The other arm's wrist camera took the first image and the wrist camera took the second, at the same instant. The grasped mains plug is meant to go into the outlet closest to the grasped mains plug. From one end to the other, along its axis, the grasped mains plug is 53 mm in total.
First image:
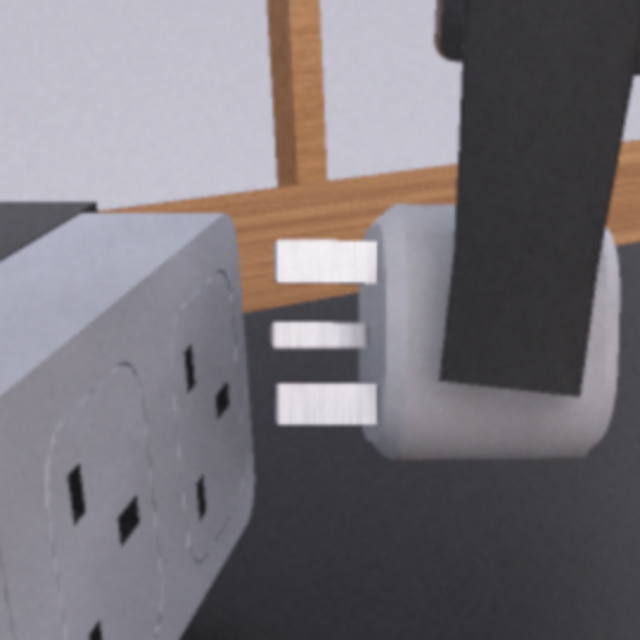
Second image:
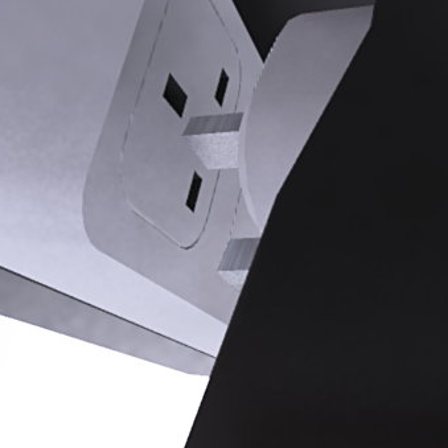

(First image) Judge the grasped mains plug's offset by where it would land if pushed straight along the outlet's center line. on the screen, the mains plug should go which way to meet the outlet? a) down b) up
a
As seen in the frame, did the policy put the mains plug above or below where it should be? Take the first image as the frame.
Above
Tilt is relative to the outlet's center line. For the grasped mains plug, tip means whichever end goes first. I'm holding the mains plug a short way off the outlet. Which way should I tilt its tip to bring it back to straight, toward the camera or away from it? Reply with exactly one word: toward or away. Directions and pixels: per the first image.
away
